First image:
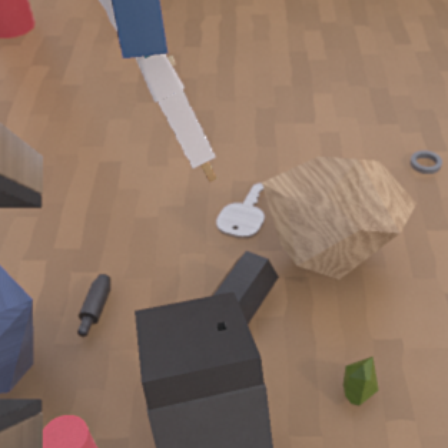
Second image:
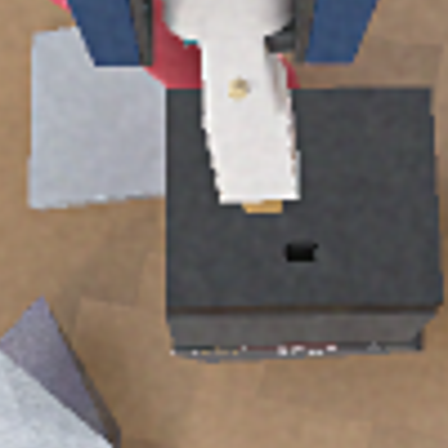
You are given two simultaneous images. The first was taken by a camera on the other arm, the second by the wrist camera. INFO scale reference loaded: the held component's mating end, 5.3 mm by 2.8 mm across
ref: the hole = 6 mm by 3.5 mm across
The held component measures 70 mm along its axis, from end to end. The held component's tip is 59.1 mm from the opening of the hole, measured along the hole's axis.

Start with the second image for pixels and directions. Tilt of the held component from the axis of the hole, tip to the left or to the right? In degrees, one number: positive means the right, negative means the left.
6.1
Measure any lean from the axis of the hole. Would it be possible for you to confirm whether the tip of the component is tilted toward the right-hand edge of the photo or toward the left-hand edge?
It is tilted toward the right-hand edge.
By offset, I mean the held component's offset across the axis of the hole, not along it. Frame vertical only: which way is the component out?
Toward the bottom
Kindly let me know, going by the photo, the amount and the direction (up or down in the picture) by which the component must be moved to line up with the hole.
Up, 3.4 mm
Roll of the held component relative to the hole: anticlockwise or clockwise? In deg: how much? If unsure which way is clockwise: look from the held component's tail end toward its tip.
Can't tell exactly from this view: somewhere between 23.0° clockwise and 13.0° anticlockwise. A closer look or another angle would help.
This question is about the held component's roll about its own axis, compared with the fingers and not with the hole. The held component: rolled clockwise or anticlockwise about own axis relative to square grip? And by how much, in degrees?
Unclear from this view: somewhere between 8.0° clockwise and 28.0° anticlockwise. A closer look or another angle would help.
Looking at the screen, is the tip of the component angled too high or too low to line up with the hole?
Too low
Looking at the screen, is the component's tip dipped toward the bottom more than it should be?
Yes
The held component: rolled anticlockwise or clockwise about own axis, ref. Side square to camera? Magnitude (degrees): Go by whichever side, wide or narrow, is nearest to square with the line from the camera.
Can't tell exactly from this view: somewhere between 14.0° clockwise and 23.0° anticlockwise. A closer look or another angle would help.
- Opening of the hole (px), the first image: [221, 326]
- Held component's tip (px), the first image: [211, 177]
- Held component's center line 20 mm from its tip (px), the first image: [182, 120]
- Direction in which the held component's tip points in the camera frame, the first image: [0.36, 0.71, 0.61]
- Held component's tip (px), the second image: [263, 204]
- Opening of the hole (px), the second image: [302, 251]
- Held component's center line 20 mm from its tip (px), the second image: [250, 127]
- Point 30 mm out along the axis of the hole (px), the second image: [310, 220]
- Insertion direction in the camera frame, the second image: [-0.01, 0.31, 0.95]
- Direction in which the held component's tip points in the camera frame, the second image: [0.10, 0.59, 0.80]
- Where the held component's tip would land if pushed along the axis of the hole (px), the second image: [256, 270]
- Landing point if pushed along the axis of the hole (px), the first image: [234, 336]
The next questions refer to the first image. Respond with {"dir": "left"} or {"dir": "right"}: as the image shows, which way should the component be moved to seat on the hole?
{"dir": "left"}
